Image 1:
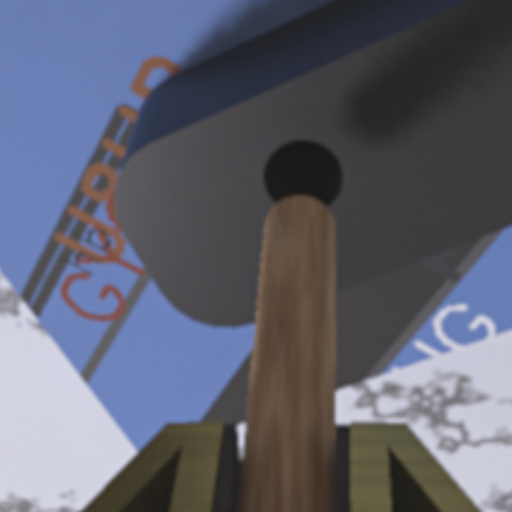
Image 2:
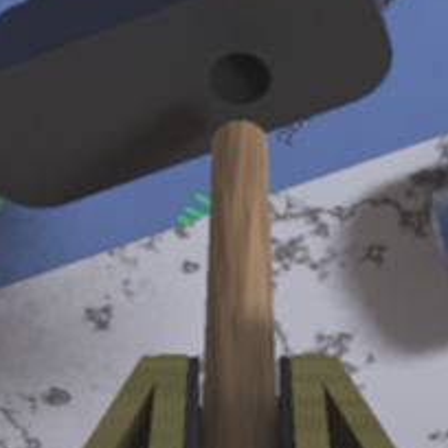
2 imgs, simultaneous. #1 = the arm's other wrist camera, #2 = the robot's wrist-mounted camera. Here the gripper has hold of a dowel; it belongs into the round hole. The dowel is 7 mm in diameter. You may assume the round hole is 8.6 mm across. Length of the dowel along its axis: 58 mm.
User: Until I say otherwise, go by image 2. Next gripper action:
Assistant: Move the dowel 0.7 mm nearer to the camera. Then slide it straight in.
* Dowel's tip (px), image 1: (300, 228)
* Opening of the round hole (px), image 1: (303, 178)
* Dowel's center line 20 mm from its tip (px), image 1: (294, 346)
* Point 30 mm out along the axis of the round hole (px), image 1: (295, 339)
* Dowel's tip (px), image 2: (239, 143)
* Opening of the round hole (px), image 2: (239, 79)
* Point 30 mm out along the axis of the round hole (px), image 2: (239, 253)
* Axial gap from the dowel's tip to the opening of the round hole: 12.0 mm
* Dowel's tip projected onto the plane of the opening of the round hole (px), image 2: (239, 83)
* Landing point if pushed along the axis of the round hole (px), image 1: (303, 172)
